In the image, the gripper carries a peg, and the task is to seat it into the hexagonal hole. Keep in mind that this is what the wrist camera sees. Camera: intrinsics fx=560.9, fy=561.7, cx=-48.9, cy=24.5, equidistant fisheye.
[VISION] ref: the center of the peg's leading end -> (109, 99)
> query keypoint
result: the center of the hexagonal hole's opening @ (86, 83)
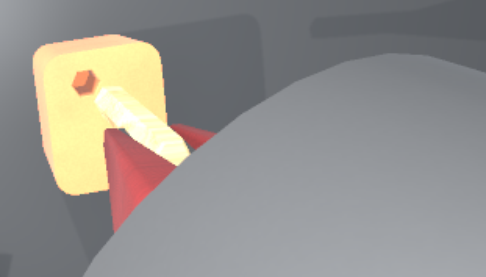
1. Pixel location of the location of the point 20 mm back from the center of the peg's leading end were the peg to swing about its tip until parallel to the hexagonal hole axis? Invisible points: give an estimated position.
(127, 114)
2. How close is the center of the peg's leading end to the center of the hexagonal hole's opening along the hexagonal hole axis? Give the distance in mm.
Can't tell exactly when looking along the axis: probably 19 to 38 mm. A look from the side would help.
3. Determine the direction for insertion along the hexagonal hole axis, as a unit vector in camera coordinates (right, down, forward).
[0.06, -0.05, 1.00]
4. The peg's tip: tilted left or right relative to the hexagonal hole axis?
Left
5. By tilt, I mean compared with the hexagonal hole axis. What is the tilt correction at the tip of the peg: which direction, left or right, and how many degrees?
Right, 5°
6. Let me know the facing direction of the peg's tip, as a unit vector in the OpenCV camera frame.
[-0.04, -0.16, 0.99]
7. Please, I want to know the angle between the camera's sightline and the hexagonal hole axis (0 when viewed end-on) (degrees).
14
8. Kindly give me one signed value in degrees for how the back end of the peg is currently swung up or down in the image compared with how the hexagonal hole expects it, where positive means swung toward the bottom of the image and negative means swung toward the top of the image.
+6°
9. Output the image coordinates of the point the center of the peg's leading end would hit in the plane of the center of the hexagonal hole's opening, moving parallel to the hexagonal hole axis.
(86, 80)
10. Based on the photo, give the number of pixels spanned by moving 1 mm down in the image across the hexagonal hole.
3.0
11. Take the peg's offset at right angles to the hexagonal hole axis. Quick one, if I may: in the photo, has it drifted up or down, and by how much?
Up, 0.9 mm
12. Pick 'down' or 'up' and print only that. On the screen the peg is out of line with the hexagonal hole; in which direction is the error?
up
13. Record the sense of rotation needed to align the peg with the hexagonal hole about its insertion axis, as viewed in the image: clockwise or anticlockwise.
anticlockwise
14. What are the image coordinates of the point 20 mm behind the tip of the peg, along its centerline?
(134, 123)
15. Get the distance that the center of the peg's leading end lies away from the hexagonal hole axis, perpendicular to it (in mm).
0.9
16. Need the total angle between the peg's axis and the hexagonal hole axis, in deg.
8
